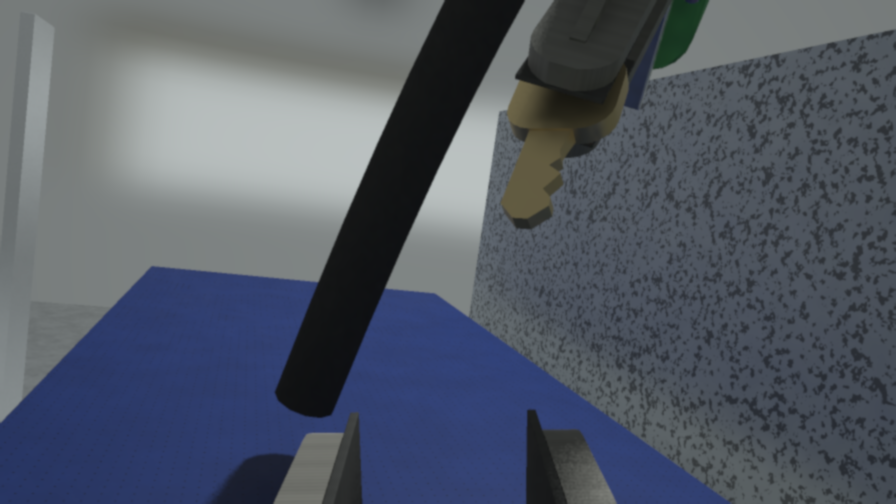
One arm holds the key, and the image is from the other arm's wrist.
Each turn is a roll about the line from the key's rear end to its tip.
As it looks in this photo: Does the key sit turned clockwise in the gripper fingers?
No

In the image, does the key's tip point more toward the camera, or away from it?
Toward

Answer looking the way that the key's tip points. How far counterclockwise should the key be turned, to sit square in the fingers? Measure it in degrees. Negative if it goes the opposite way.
+18

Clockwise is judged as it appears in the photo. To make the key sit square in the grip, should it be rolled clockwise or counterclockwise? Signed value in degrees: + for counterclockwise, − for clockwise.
-18

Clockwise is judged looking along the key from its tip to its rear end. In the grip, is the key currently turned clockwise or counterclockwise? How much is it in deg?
Counterclockwise, 18°
